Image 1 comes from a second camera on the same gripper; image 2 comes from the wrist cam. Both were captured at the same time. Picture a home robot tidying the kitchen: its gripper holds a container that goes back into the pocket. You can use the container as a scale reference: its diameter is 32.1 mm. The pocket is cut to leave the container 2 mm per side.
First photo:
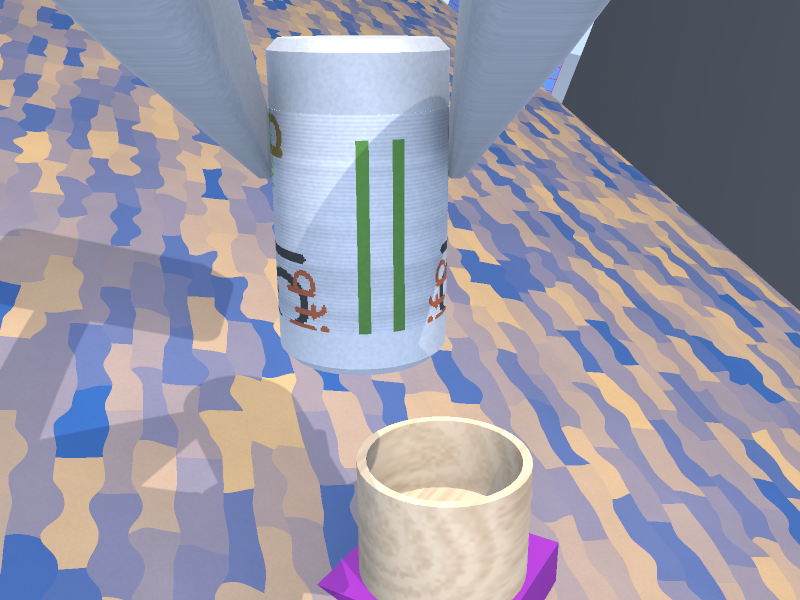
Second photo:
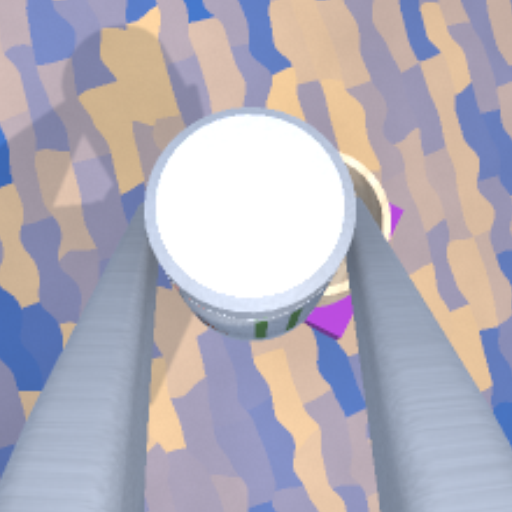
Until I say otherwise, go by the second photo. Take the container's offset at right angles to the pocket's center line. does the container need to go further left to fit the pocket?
no
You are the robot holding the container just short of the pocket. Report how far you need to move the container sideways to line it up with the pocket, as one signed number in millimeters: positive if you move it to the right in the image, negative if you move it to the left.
+16 mm
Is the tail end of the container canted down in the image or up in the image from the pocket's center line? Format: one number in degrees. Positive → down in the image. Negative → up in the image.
-1
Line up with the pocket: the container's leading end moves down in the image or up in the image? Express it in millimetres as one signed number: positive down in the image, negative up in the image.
-18
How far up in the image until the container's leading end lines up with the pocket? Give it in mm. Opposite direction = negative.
18
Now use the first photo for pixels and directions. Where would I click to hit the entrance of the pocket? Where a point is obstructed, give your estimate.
(444, 457)
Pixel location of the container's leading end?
(363, 346)
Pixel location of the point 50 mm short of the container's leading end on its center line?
(359, 84)
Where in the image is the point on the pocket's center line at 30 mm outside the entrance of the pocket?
(446, 337)
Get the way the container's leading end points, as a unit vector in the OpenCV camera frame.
[0.00, 0.95, 0.32]
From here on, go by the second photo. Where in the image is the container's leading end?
(252, 268)
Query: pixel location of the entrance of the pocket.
(315, 220)
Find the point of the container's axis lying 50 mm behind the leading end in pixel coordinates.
(250, 215)
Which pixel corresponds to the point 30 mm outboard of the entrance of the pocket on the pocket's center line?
(324, 193)
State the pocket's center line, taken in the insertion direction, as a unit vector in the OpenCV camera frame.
[-0.03, 0.36, 0.93]
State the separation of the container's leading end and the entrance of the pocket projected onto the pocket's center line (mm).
35 mm
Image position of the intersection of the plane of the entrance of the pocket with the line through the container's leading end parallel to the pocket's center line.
(253, 288)
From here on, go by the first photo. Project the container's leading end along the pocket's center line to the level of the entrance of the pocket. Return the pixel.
(366, 500)
